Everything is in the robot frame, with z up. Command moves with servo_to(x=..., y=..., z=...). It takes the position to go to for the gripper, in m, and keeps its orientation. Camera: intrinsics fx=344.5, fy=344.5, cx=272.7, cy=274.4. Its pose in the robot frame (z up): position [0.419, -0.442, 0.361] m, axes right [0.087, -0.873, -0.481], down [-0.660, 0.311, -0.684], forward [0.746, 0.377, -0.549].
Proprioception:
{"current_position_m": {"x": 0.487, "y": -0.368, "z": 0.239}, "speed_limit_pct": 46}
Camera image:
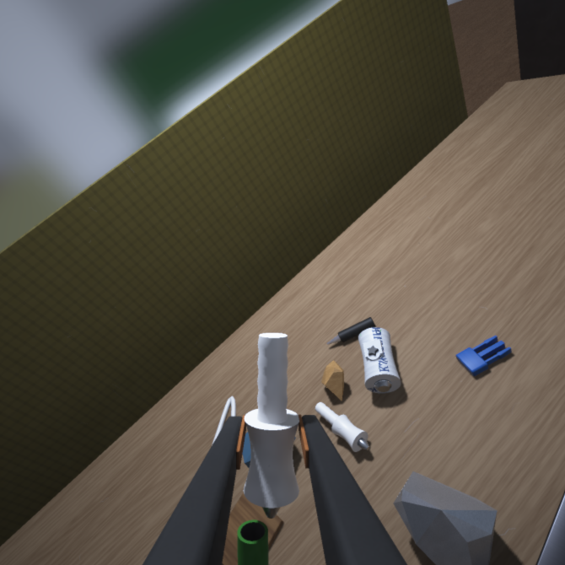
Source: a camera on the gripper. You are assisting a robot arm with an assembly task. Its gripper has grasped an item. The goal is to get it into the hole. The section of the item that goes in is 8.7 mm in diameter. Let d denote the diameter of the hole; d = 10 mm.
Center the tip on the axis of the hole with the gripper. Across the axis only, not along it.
servo_to(x=0.484, y=-0.363, z=0.244)
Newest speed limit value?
46%
